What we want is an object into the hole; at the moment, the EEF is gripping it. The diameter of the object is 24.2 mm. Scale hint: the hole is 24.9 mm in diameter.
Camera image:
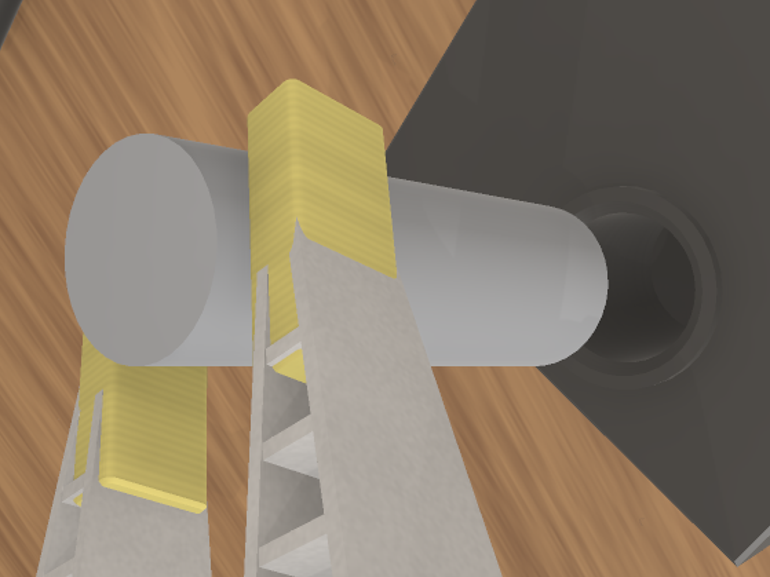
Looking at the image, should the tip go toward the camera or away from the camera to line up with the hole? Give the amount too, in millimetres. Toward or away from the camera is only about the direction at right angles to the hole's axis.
Toward, 1.0 mm
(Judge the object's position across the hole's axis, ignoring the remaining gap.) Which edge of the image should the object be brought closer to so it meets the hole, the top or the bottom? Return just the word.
bottom
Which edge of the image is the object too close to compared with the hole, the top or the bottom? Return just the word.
top
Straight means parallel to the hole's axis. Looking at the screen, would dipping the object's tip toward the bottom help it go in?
No
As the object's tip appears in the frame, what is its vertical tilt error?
Tip tilted down
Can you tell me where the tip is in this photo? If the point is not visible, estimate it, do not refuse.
(534, 286)
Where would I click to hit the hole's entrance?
(616, 289)
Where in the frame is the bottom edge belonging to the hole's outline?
(631, 363)
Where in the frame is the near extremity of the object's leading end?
(607, 271)
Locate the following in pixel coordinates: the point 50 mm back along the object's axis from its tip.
(316, 266)
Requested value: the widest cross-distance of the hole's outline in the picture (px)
151 px
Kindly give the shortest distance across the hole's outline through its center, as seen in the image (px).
139 px
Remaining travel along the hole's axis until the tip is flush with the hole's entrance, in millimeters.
23.4 mm
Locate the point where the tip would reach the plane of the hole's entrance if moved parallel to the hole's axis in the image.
(607, 272)
